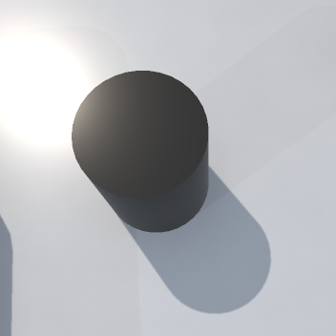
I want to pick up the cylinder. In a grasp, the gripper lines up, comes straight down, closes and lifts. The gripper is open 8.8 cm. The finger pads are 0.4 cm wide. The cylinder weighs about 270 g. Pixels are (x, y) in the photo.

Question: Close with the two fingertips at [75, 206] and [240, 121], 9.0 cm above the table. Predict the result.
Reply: The fingers miss it, and close on air.
